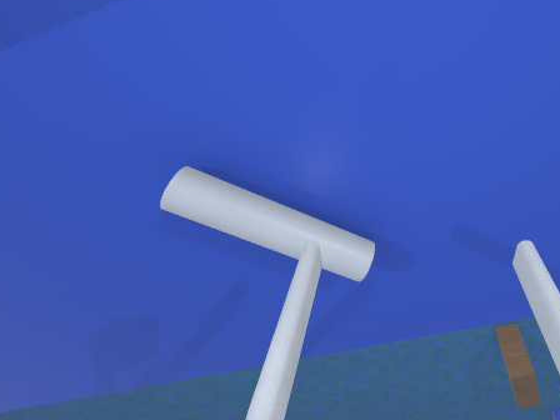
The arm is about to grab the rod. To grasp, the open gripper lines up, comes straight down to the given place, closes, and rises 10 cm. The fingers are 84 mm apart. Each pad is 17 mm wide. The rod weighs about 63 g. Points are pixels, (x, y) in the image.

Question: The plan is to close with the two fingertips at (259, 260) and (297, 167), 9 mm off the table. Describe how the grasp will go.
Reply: It's held firmly, and lifts cleanly.
